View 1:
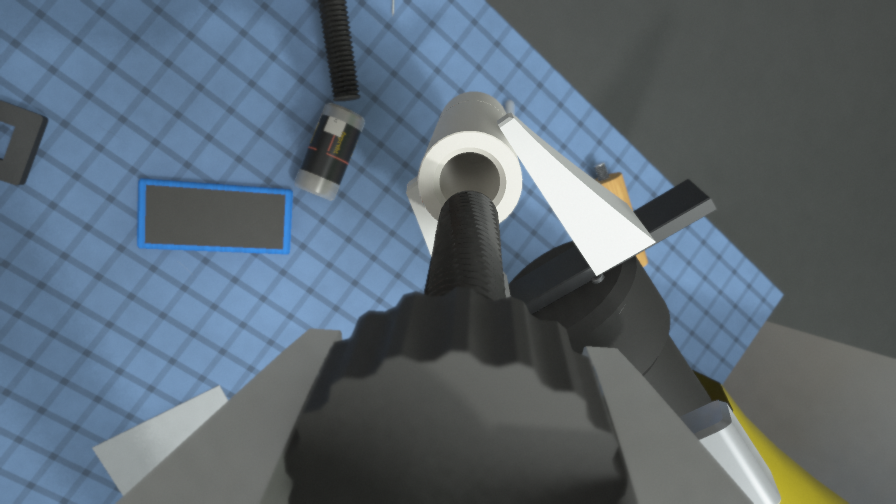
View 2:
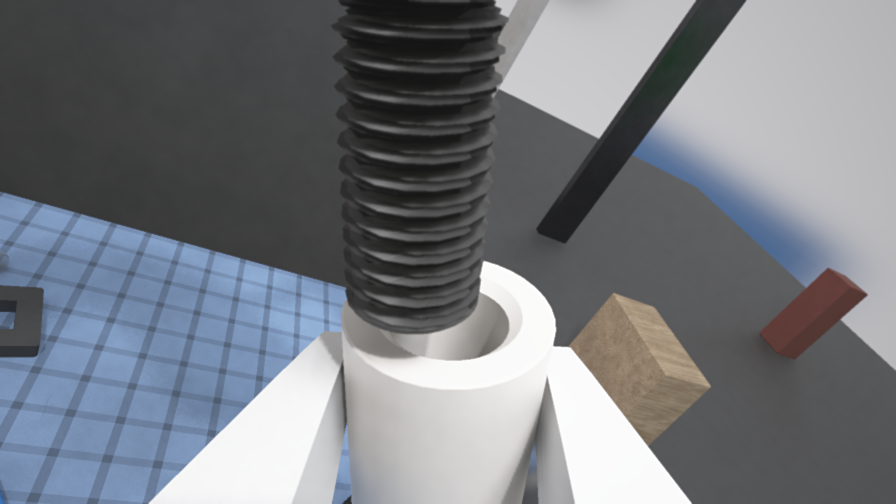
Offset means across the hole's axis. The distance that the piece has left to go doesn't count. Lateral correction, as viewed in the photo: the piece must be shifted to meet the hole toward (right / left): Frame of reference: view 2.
Right
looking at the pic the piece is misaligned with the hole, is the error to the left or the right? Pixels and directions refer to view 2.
to the left
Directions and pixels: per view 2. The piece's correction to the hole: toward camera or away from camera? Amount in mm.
Away from camera, 7 mm.
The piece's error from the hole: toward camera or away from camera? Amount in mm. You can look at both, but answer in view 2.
Toward camera, 7 mm.
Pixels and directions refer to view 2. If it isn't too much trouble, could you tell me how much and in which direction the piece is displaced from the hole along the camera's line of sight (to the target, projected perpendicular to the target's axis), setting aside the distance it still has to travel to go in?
7 mm toward the camera
